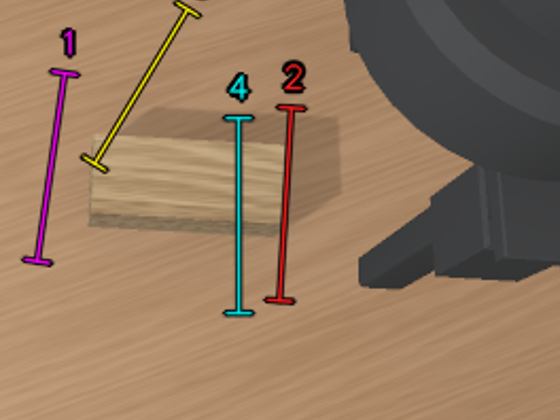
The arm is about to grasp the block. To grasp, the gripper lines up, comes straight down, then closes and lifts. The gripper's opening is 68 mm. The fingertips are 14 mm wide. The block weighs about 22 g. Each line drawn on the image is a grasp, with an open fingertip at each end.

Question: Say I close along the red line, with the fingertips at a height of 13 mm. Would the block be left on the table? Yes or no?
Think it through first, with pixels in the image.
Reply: Open fingertips: (279, 300) and (291, 107)
Way in: clear.
The fingers overlap it by 7 mm from their tips.
Width at the pads: 27 mm
Once gripped, the pads press on it head-on.
Weight: about 22 g
Center of mass: (185, 186), 31 mm horizontally from the middle of where it's gripped
The pads can hold that.
Answer: No
